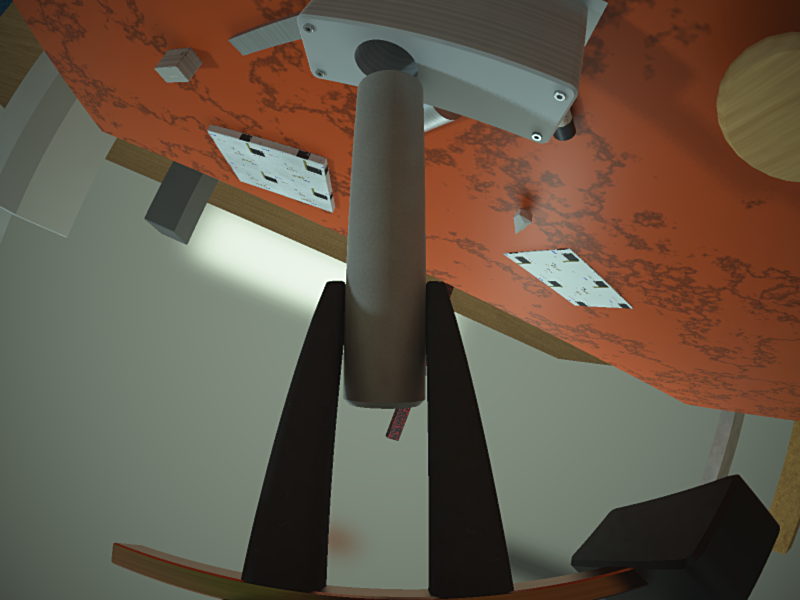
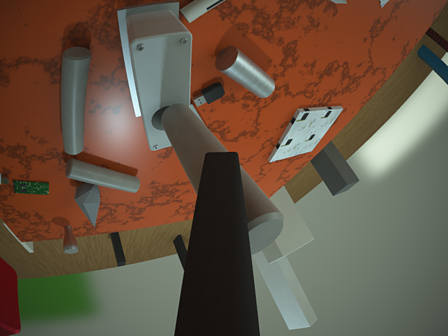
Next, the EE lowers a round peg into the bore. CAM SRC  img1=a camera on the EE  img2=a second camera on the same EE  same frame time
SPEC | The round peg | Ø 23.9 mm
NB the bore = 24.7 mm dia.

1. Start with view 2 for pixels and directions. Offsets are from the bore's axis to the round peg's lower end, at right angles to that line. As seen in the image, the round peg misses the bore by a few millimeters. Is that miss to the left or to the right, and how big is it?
To the right, 6.6 mm
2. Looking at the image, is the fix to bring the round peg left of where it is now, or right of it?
The fix is to bring it left.
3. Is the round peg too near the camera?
Yes
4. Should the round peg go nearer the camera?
No
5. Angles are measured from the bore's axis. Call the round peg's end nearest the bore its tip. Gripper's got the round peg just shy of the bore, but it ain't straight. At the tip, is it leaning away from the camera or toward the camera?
Away
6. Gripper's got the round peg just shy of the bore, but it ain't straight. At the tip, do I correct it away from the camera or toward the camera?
Toward
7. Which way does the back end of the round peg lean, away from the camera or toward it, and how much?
Toward the camera, 18.9 degrees.
